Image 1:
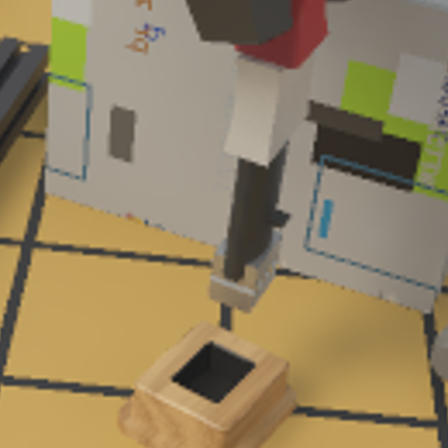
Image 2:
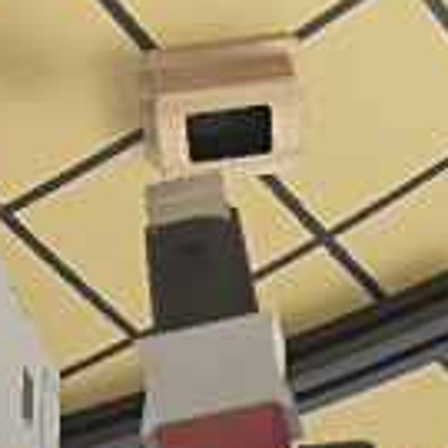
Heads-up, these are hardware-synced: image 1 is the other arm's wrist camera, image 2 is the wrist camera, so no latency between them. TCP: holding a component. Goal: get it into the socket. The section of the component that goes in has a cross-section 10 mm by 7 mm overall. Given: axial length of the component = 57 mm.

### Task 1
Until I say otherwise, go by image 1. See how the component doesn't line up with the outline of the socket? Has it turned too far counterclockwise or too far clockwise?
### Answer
counterclockwise
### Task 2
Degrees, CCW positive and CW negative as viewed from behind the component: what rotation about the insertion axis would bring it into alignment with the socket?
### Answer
-8°
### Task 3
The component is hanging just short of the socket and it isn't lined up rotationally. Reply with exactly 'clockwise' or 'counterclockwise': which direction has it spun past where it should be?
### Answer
counterclockwise
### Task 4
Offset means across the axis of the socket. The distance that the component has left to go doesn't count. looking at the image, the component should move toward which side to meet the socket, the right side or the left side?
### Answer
the left side
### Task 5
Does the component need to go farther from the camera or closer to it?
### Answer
Closer to the camera, by 6.5 mm.
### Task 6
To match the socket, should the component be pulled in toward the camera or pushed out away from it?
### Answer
Pulled in
